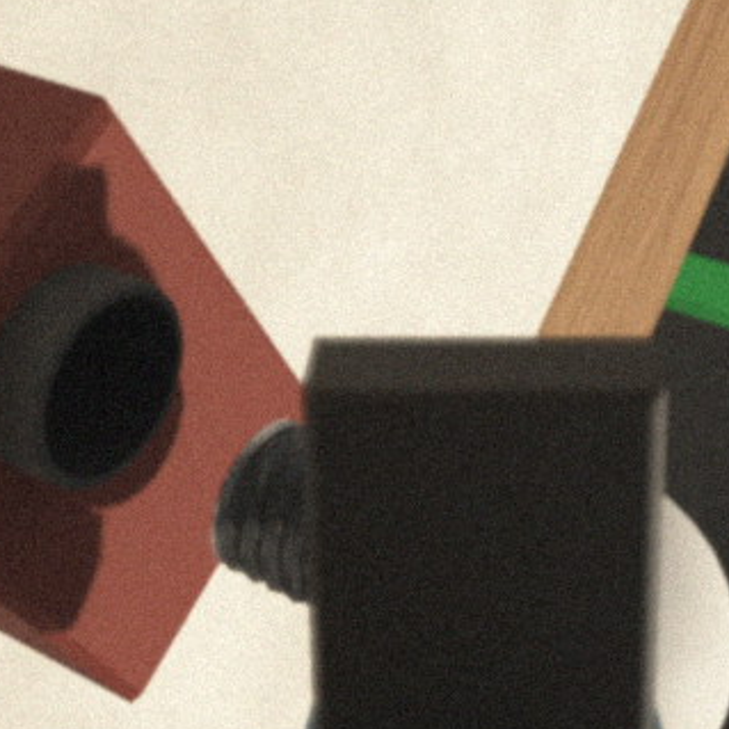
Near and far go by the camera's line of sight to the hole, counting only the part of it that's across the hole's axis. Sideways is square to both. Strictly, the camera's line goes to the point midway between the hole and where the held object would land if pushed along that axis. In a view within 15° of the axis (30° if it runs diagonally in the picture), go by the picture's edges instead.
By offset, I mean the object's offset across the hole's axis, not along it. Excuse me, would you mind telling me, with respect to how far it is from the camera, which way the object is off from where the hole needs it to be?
Too far from the camera
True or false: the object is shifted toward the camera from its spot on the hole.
False
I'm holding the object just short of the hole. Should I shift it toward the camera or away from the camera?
I should shift it toward the camera.
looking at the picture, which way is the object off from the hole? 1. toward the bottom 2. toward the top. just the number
1
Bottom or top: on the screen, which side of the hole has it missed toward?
bottom
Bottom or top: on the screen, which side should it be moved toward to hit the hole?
top
